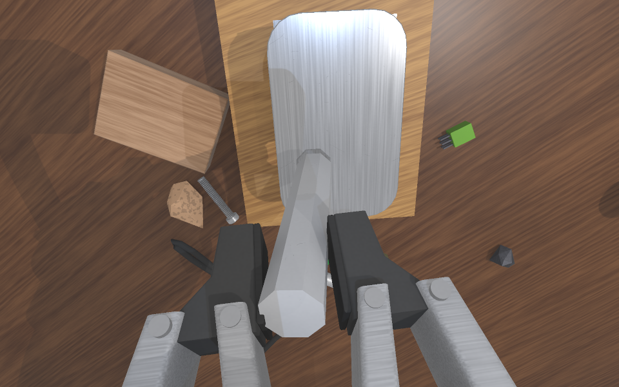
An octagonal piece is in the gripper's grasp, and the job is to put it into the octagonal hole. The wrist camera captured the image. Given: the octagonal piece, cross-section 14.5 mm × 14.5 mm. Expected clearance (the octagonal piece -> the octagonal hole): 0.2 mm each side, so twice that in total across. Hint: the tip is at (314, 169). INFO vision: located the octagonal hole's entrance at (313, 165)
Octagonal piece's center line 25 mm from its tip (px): (310, 196)
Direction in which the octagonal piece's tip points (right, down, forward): [0.07, -0.47, 0.88]
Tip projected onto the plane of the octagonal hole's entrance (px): (312, 158)

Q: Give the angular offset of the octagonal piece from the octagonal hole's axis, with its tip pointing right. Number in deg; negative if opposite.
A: 8

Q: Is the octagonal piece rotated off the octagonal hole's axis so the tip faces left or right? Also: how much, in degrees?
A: 8° right

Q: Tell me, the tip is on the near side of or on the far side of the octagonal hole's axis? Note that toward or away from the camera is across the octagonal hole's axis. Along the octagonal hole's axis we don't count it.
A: Near side

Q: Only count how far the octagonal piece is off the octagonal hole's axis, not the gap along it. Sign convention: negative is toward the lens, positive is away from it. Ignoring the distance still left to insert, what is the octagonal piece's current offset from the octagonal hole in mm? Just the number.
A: -4

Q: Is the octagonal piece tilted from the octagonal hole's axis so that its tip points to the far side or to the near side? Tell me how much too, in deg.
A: 2° to the near side
